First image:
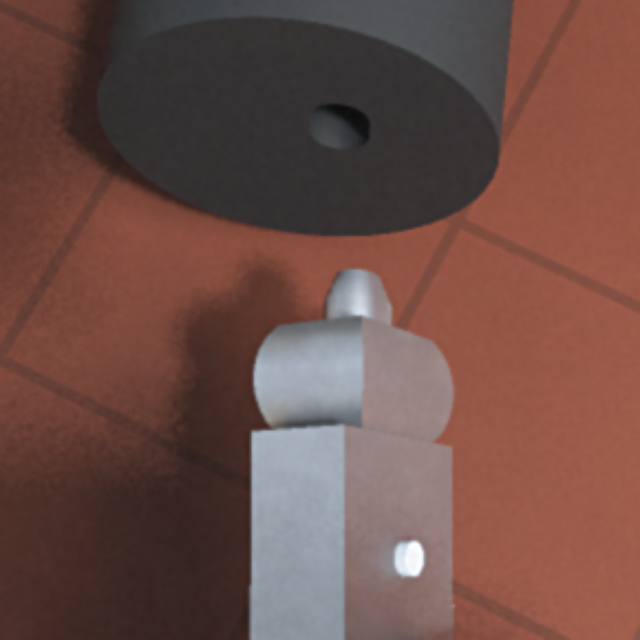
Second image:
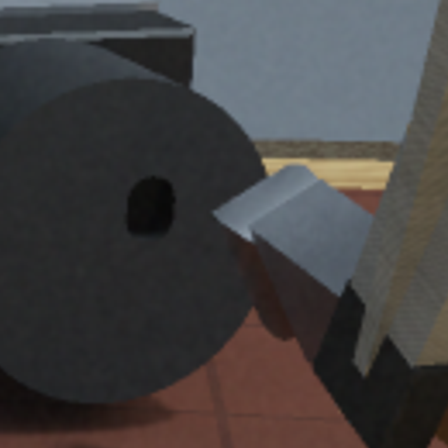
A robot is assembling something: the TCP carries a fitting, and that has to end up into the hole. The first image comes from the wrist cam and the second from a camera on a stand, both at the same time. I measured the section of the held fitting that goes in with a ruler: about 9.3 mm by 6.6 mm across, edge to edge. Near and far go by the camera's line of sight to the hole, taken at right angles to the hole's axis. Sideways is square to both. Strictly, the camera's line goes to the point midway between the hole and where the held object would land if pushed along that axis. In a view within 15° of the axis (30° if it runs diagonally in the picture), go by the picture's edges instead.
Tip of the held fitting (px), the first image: (357, 275)
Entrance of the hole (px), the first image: (339, 127)
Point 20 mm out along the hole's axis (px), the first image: (321, 274)
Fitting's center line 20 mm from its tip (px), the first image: (357, 443)
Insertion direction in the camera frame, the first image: [0.11, -0.97, 0.21]
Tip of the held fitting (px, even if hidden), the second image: (241, 215)
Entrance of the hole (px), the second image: (150, 209)
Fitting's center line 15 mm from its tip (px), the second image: (295, 257)
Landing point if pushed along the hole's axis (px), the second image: (180, 181)
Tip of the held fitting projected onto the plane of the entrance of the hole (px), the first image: (376, 112)

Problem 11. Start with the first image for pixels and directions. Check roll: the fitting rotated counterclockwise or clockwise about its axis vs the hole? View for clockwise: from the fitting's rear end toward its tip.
Counterclockwise

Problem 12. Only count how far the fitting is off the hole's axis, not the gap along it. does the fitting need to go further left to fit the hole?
yes

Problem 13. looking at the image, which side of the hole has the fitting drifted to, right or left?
right

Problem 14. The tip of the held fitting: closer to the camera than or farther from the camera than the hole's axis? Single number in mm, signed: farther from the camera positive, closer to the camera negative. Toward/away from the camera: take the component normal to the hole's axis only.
-4.4

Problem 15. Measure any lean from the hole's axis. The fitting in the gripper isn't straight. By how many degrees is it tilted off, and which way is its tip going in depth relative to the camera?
10°, tip toward the camera

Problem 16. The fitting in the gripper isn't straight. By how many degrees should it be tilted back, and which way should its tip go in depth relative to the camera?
10°, tip away from the camera

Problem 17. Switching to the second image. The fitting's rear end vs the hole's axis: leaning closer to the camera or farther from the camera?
Farther

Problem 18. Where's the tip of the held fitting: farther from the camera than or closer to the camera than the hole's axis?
Farther

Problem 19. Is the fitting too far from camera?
Yes
